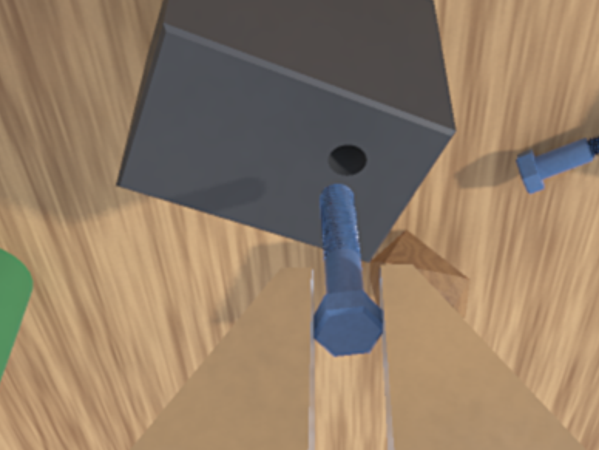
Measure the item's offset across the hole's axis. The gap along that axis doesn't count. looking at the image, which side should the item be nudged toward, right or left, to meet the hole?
right
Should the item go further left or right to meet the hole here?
right
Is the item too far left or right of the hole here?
left
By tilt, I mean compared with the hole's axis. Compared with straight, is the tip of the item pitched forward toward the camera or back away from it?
The tip is pitched back away from the camera.
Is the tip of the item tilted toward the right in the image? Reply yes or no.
no
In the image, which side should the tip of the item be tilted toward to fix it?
Right
